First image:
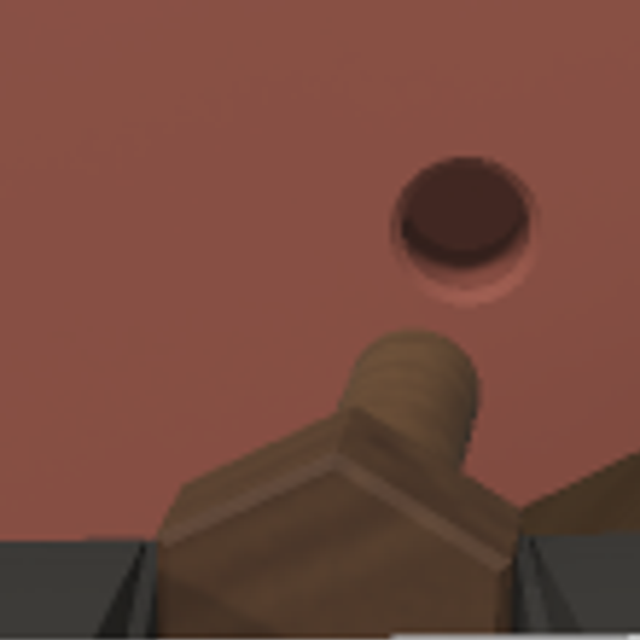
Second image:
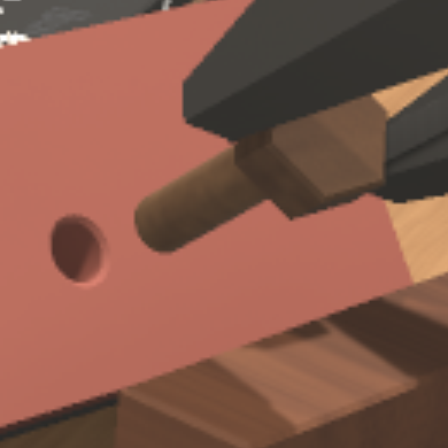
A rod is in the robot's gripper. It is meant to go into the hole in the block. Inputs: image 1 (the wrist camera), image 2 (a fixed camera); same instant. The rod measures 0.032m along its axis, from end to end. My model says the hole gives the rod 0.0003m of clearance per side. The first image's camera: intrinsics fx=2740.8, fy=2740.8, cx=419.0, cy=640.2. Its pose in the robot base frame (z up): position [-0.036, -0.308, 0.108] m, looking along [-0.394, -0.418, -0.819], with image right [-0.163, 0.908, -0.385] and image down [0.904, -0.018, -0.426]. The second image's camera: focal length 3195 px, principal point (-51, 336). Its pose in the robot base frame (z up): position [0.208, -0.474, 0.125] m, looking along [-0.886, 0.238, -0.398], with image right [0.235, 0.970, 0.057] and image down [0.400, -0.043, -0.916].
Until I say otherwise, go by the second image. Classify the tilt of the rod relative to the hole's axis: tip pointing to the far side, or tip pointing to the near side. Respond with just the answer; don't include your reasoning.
far side
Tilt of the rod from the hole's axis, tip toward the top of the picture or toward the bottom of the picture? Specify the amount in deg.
4° down
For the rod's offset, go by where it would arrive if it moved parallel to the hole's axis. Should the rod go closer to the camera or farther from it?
Farther
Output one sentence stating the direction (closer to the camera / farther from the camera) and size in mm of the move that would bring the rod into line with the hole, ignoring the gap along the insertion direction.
Move it 4.1 mm farther from the camera.
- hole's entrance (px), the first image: (466, 231)
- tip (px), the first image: (414, 391)
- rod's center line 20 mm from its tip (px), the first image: (366, 535)
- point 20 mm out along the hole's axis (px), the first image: (470, 341)
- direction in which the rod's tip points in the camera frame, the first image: [0.11, -0.40, 0.91]
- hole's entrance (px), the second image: (80, 250)
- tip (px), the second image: (160, 224)
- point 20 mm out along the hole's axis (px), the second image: (187, 202)
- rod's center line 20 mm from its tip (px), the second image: (261, 165)
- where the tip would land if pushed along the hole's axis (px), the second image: (58, 269)
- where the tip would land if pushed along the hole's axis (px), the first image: (416, 282)
